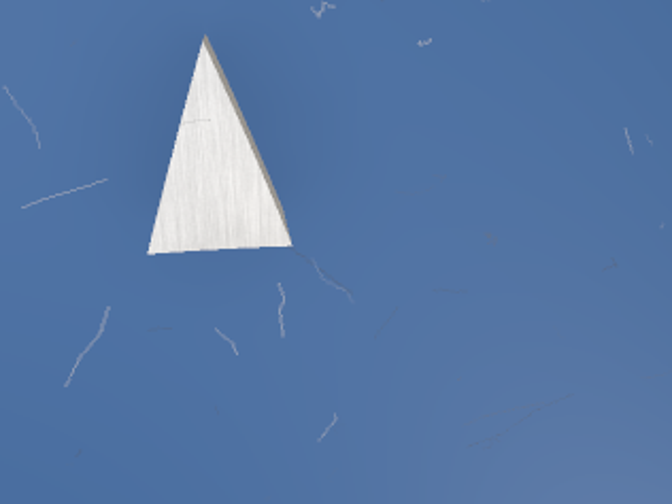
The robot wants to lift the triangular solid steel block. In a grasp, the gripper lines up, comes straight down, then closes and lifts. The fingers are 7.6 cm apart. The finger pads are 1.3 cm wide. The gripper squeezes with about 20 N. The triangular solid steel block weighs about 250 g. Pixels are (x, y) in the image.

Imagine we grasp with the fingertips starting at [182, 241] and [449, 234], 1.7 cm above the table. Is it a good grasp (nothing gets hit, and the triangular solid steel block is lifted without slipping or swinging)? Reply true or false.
false
